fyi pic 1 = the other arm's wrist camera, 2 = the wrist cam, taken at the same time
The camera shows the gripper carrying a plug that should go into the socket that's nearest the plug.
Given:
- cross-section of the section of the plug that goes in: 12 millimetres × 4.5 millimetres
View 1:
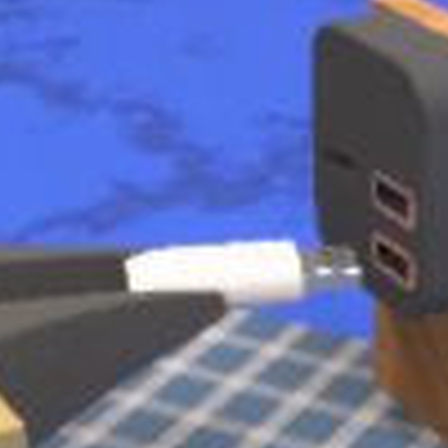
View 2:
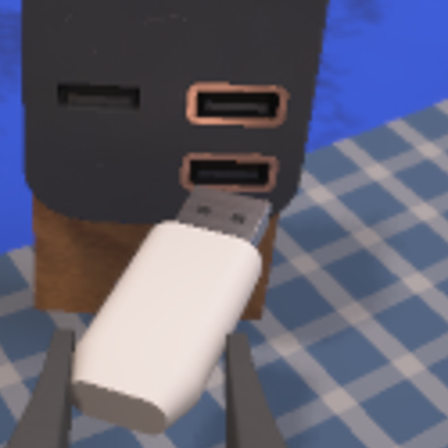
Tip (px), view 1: (355, 266)
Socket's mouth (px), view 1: (393, 260)
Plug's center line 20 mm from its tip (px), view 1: (255, 274)
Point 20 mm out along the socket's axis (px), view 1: (307, 285)
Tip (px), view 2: (232, 203)
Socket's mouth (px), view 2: (229, 173)
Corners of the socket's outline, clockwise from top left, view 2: (190, 158), (270, 161), (267, 186), (187, 183)
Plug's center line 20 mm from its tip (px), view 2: (186, 286)
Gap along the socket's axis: 8.9 mm
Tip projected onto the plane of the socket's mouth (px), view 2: (229, 167)
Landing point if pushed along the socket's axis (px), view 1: (393, 255)

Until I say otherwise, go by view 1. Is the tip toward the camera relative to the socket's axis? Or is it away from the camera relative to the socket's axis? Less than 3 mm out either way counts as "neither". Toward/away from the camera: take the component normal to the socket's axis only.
neither

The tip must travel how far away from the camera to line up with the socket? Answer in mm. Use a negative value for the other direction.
0.5

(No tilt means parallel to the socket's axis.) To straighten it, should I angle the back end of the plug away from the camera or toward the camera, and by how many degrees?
Toward the camera, 18 degrees

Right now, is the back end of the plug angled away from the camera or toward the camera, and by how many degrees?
Away from the camera, 18 degrees

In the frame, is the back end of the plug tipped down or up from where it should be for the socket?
up

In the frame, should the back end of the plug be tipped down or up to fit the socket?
down
